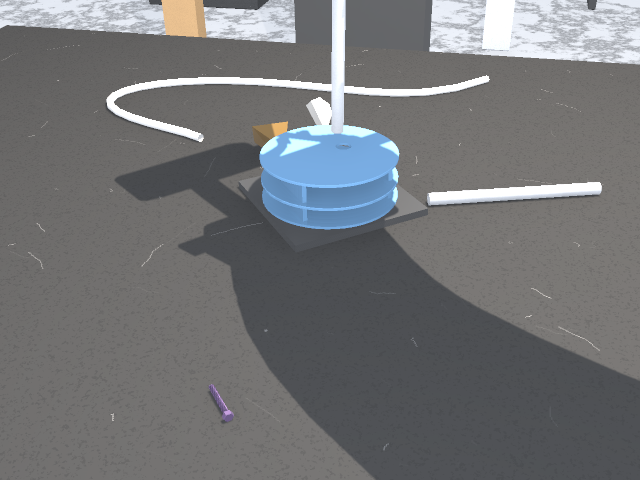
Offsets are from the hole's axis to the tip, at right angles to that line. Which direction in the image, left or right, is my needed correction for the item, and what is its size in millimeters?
Right, 4.1 mm

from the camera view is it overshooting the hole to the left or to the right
to the left

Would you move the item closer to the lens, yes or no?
Yes

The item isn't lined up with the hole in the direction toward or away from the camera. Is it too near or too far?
Too far
